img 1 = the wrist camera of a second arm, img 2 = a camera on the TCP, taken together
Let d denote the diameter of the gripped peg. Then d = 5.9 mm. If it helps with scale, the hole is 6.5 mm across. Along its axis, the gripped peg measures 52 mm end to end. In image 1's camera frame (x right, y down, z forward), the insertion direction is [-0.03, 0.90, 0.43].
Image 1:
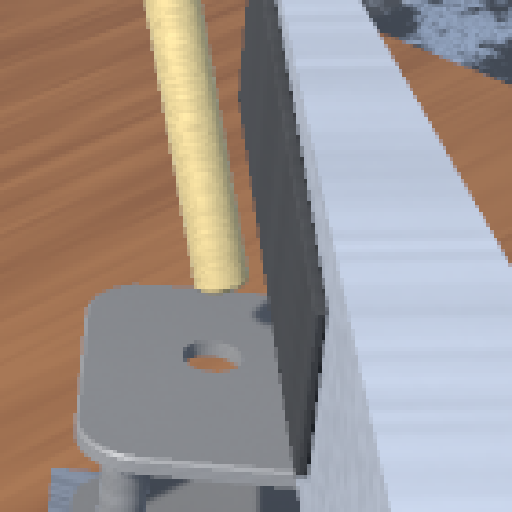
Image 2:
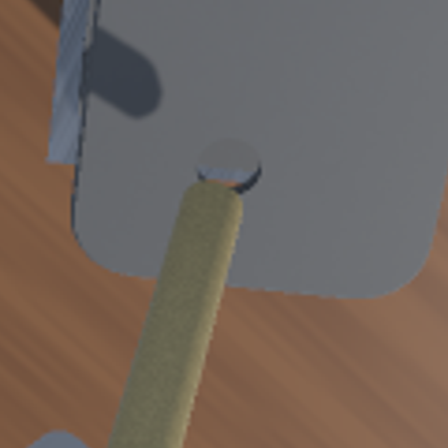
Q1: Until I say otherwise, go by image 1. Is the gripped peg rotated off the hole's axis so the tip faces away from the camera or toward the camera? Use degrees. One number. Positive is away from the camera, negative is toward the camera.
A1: -11
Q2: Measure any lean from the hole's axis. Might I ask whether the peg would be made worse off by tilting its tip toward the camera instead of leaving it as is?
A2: Yes
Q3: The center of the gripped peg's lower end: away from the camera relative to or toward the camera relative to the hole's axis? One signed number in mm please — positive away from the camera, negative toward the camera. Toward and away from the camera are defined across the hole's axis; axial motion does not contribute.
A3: +1.9
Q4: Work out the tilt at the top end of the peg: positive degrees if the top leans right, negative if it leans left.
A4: -15°
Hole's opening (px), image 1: (212, 356)
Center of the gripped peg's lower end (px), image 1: (222, 286)
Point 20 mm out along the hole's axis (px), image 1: (228, 191)
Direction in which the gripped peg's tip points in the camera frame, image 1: [0.19, 0.96, 0.22]
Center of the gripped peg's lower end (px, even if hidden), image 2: (213, 200)
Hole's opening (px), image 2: (229, 167)
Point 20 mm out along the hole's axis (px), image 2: (238, 277)
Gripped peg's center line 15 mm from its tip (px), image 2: (181, 313)
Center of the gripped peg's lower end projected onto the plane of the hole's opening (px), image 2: (211, 161)
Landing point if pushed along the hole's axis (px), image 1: (216, 348)
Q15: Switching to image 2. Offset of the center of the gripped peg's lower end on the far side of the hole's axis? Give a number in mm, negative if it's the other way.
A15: -0.8
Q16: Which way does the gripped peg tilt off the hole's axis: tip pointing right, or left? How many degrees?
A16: 14° right
